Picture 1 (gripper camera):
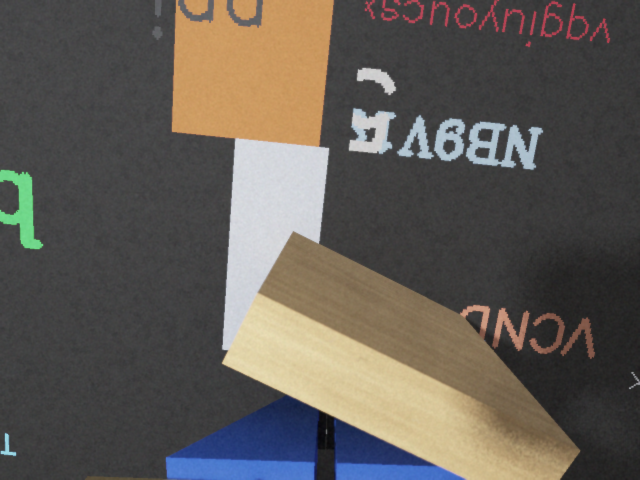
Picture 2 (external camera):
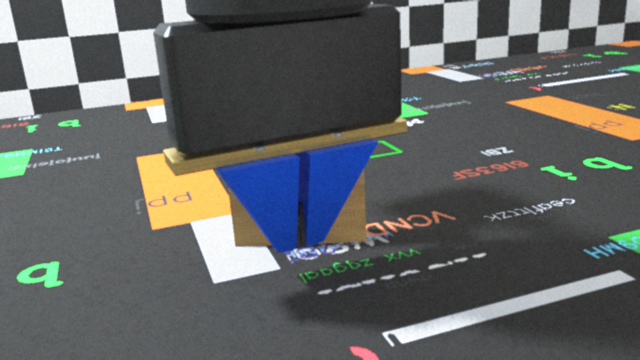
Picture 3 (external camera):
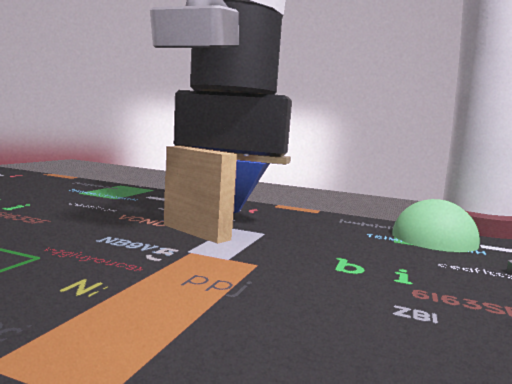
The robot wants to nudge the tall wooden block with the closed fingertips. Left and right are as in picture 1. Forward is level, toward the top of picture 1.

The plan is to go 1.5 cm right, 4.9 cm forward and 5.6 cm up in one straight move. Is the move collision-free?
No.
